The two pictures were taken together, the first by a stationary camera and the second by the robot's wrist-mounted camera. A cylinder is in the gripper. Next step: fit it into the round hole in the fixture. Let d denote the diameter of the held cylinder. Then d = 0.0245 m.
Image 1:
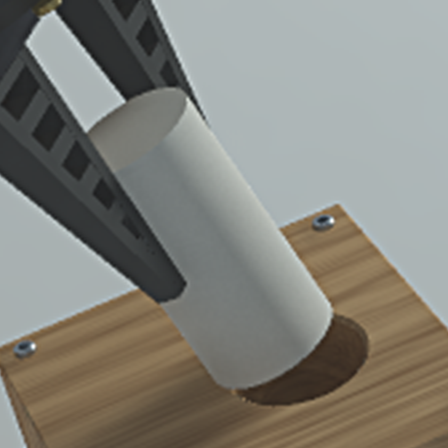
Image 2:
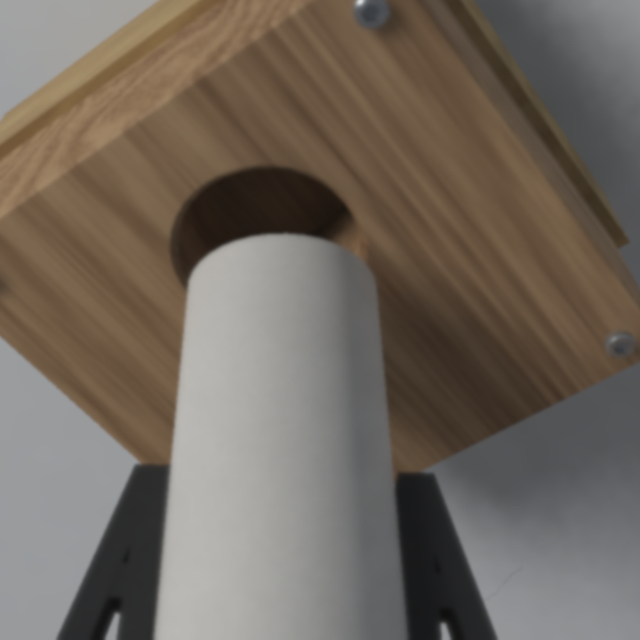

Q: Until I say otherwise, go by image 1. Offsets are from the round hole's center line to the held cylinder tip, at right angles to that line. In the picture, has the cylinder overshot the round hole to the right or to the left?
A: It has overshot to the left.
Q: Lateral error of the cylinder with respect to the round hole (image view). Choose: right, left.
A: Left
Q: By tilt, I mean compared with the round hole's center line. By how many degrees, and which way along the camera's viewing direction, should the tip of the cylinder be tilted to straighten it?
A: 6° away from the camera
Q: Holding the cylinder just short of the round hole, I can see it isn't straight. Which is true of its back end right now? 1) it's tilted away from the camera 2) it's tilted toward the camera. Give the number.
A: 1
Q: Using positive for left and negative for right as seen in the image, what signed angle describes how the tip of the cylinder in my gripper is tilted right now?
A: -16°
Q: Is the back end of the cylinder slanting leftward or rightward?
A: It slants leftward.
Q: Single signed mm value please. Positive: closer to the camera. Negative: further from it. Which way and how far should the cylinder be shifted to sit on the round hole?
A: -1
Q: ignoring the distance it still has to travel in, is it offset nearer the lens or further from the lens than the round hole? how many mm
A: nearer the lens, 1 mm
